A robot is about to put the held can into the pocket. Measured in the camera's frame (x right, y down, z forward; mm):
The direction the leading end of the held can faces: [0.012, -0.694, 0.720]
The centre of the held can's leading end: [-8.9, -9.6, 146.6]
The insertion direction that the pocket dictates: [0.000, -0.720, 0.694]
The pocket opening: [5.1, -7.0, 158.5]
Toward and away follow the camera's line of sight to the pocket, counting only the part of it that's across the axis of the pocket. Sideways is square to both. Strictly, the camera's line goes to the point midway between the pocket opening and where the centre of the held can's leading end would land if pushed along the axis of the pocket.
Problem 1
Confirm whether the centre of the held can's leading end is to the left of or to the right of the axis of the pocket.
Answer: left
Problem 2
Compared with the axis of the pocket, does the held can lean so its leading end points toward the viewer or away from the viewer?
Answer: away
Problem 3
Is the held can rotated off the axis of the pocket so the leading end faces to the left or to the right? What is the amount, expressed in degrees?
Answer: right, 1°
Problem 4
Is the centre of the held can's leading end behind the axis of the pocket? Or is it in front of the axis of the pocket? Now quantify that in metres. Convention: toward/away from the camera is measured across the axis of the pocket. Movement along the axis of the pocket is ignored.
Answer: in front, 0.0101 m
